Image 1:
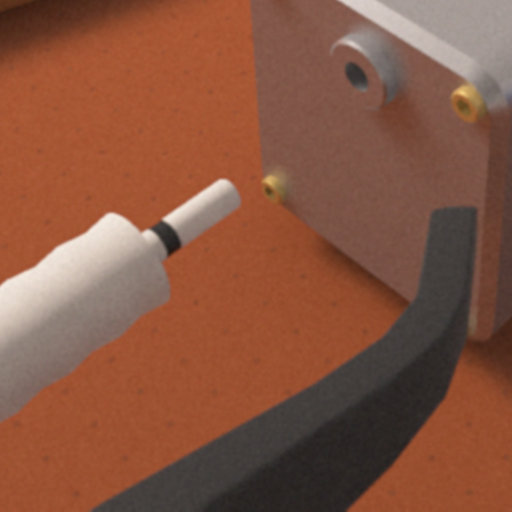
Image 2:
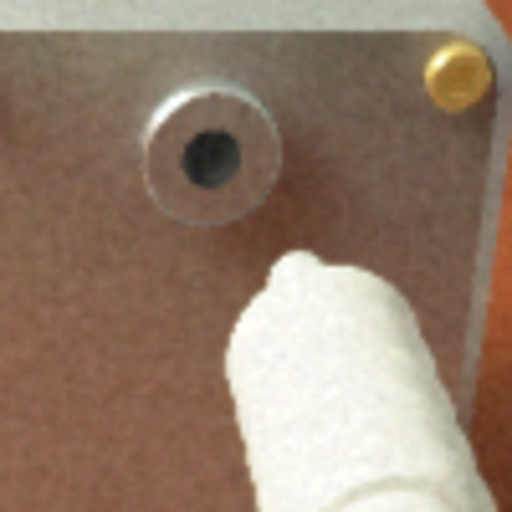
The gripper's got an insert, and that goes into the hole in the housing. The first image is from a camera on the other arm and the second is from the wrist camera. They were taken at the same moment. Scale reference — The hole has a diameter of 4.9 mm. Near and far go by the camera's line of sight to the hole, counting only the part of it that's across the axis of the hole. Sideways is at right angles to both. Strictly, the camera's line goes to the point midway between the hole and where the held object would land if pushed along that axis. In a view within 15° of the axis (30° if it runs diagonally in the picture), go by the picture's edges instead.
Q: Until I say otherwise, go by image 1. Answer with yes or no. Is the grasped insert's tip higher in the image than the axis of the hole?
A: no
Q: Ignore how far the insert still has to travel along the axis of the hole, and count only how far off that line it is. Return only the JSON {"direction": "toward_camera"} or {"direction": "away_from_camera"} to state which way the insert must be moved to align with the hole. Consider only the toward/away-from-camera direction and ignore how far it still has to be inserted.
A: {"direction": "away_from_camera"}
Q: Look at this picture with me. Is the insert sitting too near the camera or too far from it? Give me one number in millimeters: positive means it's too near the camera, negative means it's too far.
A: +2.3 mm
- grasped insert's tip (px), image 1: (230, 192)
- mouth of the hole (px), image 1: (356, 76)
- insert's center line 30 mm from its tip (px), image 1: (24, 336)
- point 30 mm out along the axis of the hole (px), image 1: (189, 190)
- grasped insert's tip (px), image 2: (298, 279)
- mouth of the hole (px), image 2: (211, 159)
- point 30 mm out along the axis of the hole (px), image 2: (248, 294)
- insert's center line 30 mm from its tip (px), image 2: (356, 456)
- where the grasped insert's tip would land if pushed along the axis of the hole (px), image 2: (260, 161)
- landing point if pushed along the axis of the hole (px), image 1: (376, 90)
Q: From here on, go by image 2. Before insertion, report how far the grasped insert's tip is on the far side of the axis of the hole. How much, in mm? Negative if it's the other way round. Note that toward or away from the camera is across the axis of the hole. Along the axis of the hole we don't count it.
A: +1.5
